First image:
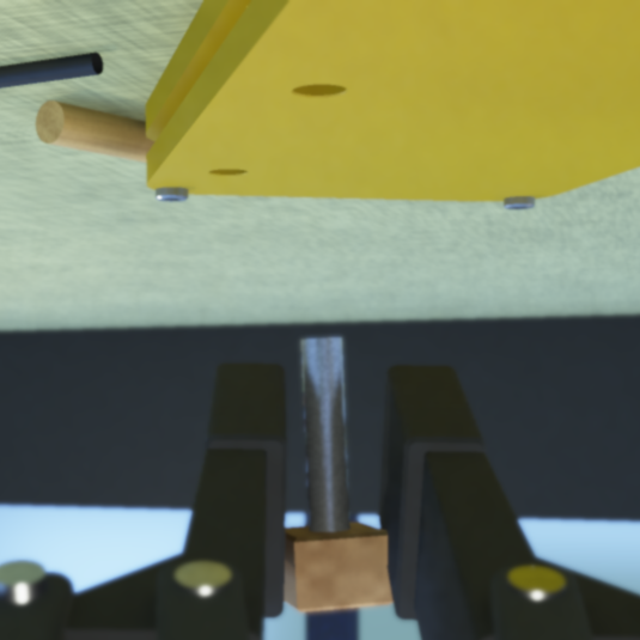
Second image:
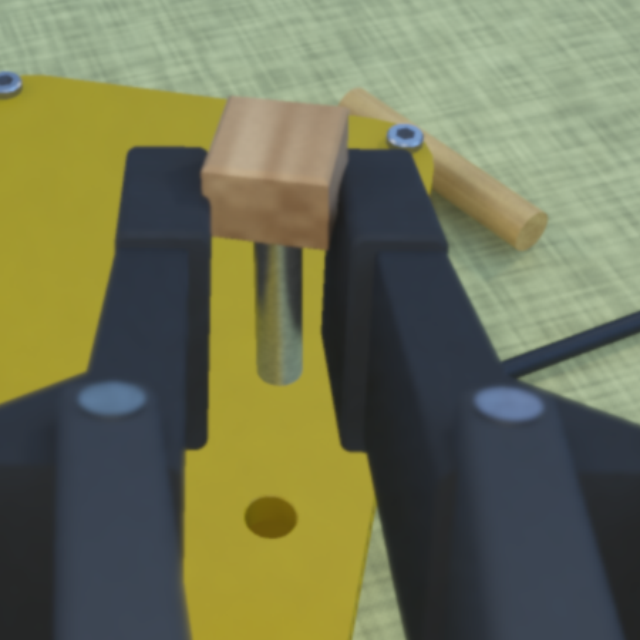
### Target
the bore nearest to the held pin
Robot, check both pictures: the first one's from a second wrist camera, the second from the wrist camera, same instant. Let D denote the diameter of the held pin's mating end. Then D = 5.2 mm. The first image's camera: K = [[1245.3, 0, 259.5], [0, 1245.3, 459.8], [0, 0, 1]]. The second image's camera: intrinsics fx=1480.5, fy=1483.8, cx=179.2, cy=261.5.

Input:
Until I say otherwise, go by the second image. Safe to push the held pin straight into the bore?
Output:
No. Swing the held pin's rear end 2° right, pivoting on its tip. Shift the held pin 3.2 mm away from the camera. Then slide it straight in.

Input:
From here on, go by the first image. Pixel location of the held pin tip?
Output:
(321, 338)

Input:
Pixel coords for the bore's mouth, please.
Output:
(319, 91)

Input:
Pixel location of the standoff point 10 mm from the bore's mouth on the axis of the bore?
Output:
(320, 171)

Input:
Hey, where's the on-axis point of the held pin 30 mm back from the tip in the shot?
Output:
(331, 577)

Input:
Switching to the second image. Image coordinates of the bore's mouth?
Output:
(270, 516)

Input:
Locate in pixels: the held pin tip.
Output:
(279, 368)

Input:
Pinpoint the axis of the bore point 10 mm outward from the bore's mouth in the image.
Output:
(272, 466)

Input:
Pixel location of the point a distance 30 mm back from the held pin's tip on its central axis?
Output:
(276, 159)

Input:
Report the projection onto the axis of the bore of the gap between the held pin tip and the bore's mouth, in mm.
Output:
31.0 mm

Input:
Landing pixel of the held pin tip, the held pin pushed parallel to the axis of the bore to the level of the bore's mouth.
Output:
(272, 537)

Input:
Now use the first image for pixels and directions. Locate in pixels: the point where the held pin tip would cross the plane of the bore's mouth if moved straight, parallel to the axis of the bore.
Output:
(320, 84)
